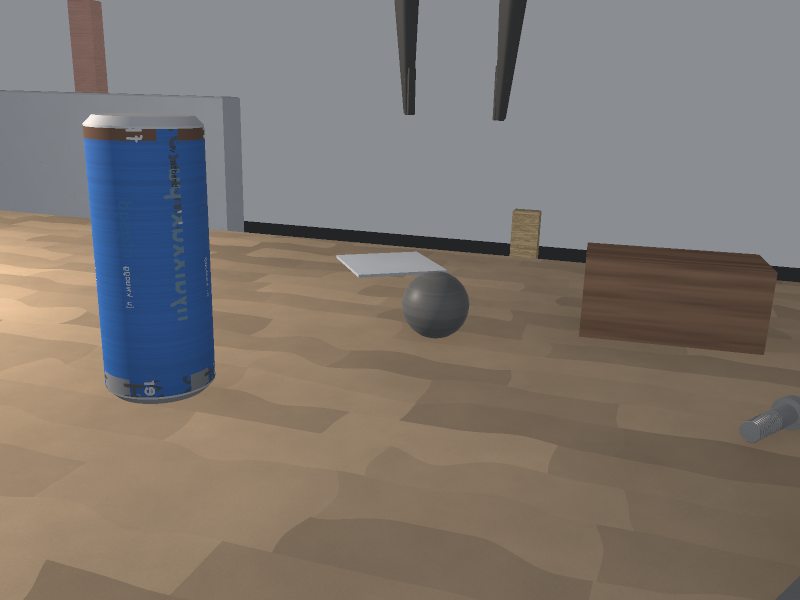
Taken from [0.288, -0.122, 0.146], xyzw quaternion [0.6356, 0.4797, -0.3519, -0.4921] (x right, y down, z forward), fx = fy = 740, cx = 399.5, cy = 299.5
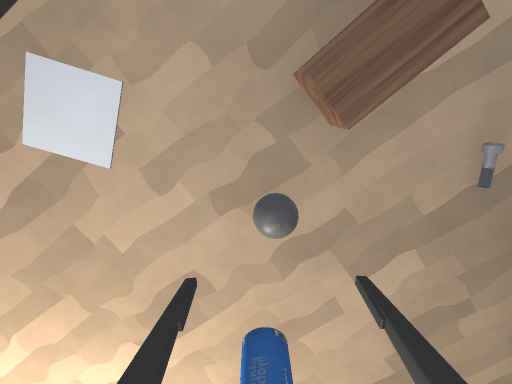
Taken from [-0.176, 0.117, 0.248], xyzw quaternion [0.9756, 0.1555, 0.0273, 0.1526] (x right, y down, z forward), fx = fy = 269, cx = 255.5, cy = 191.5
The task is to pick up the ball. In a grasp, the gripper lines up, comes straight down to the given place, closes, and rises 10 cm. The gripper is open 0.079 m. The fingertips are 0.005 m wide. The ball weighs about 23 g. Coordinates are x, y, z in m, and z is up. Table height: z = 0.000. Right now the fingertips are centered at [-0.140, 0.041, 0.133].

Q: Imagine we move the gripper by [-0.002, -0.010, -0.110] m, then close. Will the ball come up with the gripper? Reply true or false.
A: true

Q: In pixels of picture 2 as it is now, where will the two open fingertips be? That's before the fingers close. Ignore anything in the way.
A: [217, 214] and [304, 213]

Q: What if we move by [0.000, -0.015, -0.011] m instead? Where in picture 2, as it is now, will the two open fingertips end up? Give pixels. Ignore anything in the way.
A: [194, 291] and [336, 289]

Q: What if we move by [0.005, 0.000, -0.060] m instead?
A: [220, 230] and [330, 229]
